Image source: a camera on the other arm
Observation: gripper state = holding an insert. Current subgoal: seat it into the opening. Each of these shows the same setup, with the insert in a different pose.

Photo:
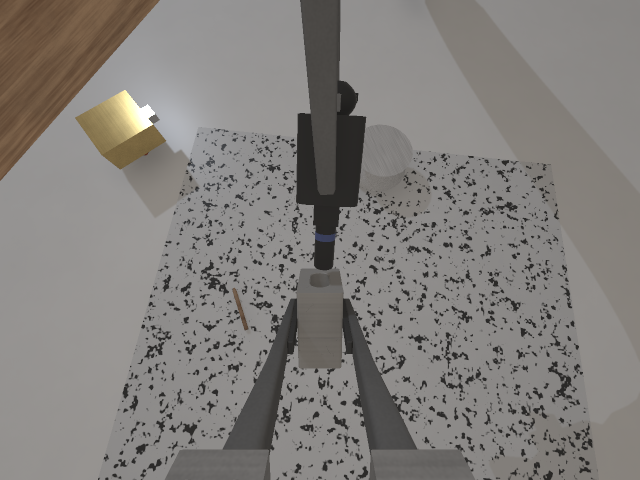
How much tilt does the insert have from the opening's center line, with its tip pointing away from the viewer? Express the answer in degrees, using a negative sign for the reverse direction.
5
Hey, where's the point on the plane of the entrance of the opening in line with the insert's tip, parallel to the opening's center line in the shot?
[323, 279]

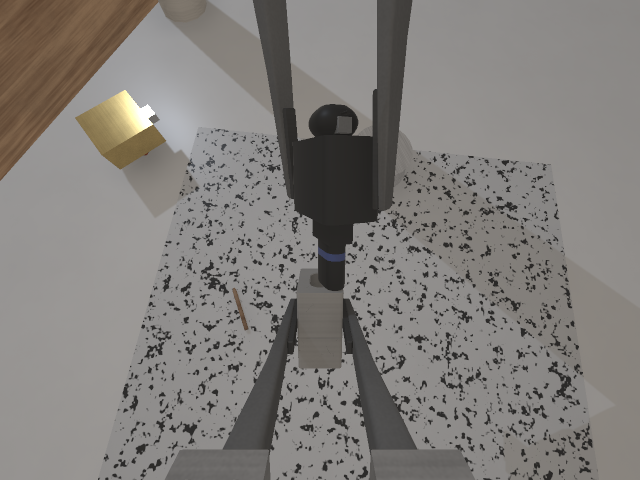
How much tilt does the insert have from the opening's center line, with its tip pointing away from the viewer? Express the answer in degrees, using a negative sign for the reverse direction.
0
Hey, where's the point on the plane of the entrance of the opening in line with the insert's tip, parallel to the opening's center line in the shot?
[331, 283]

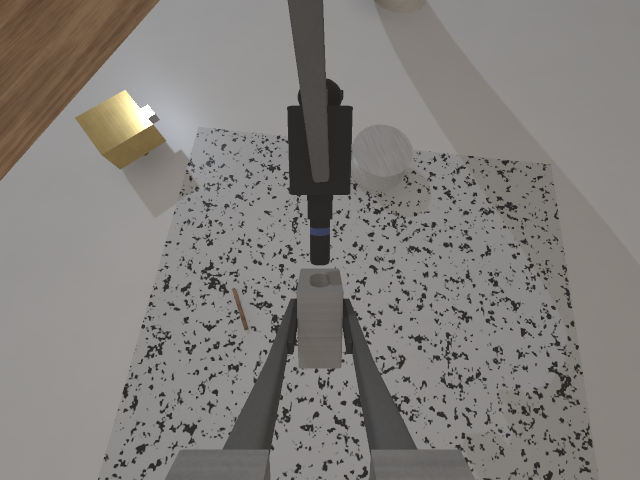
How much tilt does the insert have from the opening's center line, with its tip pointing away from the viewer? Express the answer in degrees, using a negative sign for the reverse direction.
0
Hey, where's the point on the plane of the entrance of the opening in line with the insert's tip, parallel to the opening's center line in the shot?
[319, 279]

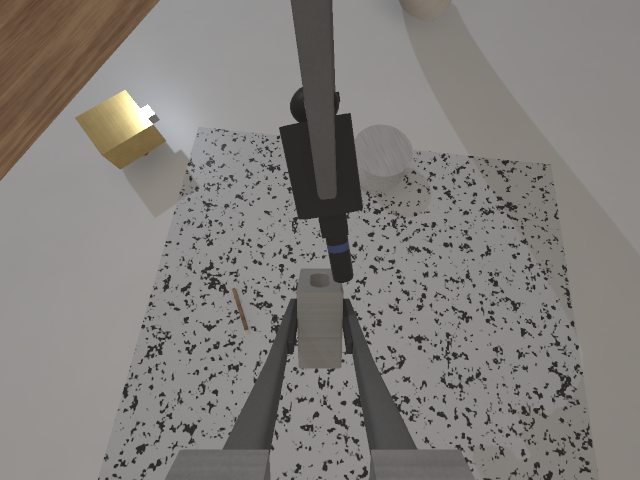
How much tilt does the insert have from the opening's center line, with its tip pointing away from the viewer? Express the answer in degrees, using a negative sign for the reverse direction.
4
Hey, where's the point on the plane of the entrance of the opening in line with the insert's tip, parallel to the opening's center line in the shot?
[342, 287]

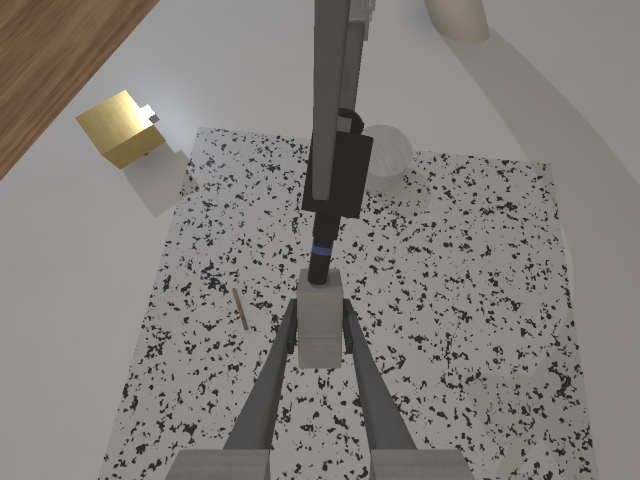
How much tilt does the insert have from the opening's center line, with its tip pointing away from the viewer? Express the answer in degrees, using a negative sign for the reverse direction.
-6
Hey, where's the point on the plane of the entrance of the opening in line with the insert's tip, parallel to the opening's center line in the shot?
[316, 281]

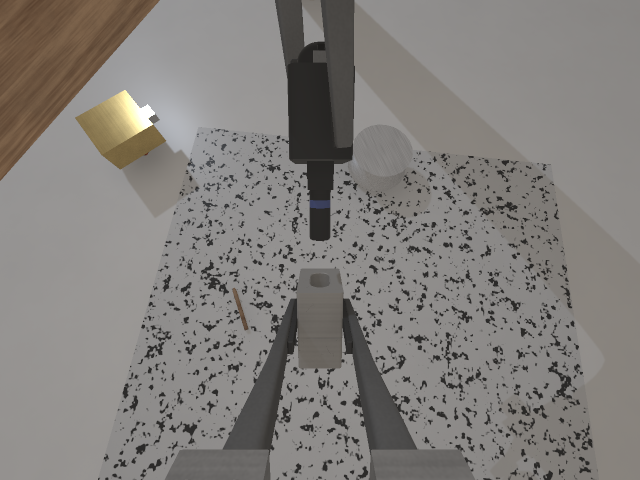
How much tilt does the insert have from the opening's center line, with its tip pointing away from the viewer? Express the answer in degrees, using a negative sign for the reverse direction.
-3
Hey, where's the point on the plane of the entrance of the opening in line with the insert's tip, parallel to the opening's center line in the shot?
[319, 281]

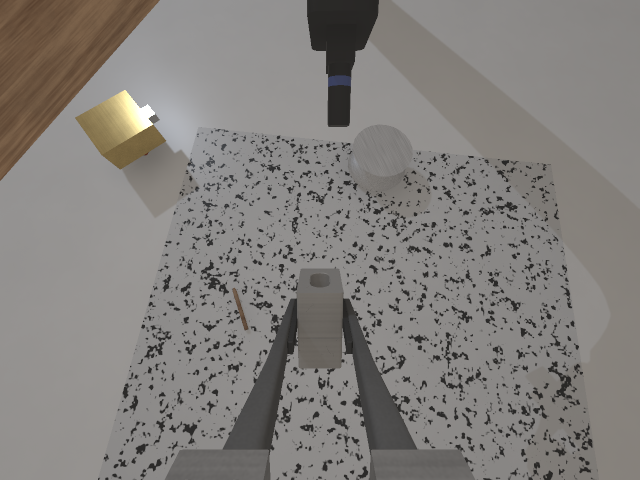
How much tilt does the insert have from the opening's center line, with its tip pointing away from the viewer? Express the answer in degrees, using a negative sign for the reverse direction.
4
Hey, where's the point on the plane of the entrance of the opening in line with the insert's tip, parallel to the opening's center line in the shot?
[335, 277]

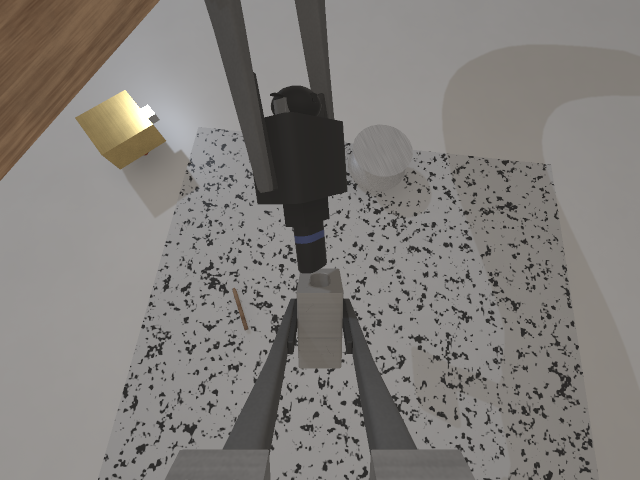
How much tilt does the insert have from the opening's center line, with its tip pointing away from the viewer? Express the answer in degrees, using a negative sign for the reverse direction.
-1
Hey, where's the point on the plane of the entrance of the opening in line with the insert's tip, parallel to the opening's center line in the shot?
[313, 282]
